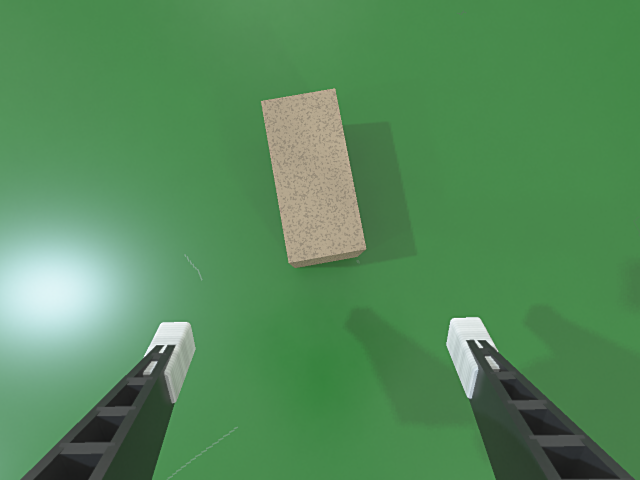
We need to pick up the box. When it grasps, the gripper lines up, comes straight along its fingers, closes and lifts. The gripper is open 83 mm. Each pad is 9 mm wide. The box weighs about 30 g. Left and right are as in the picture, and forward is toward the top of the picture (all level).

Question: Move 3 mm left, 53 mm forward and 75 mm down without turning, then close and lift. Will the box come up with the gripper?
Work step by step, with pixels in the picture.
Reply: Open fingertips: (235, 216) and (394, 214)
Their height above the table: 16 mm
Way in: clear.
The fingers overlap it by 39 mm from their tips.
Width at the pads: 37 mm
Once gripped, the pads press on it head-on.
Weight: about 30 g
Center of mass: (313, 185)
The pads can hold that.
Answer: Yes.

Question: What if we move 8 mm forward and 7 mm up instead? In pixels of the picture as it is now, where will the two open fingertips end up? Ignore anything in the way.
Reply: (187, 313) and (454, 309)

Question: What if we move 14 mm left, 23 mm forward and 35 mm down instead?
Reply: (187, 271) and (385, 268)

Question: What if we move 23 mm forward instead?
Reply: (196, 264) and (445, 260)

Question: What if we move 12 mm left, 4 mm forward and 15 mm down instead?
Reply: (173, 321) and (402, 317)
